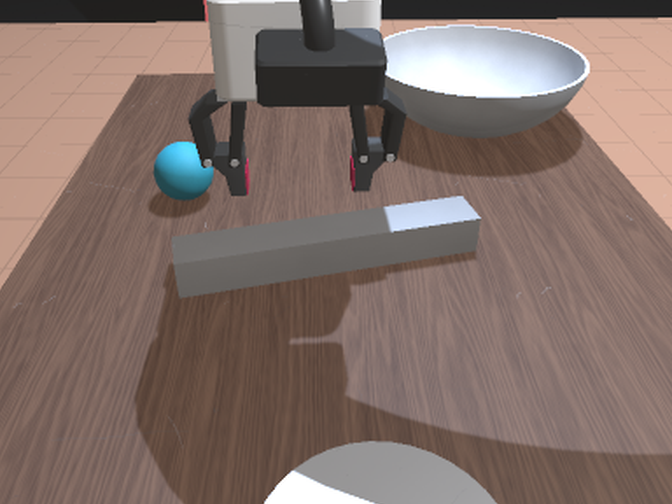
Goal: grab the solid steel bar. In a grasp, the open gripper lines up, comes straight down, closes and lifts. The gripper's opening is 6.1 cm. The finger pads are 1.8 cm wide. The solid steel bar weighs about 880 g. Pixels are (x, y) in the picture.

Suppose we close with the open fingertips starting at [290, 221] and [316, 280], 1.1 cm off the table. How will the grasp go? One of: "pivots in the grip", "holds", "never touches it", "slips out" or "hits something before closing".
holds
